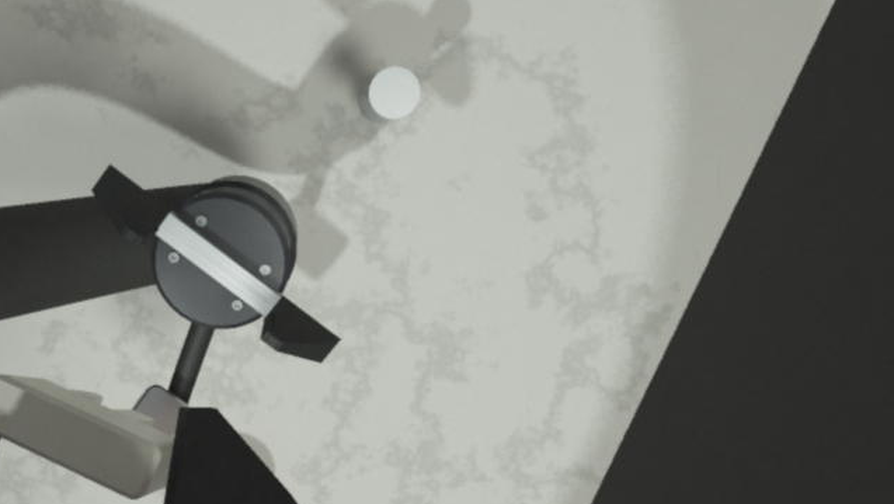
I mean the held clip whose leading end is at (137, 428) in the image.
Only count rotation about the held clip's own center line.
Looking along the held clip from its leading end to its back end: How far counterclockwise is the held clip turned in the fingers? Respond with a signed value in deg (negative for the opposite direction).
22

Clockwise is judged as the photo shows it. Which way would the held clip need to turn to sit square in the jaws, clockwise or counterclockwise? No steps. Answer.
counterclockwise

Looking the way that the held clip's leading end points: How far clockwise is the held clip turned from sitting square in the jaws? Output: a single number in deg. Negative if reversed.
22

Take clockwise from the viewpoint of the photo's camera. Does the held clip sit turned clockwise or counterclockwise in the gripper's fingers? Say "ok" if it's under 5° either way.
clockwise
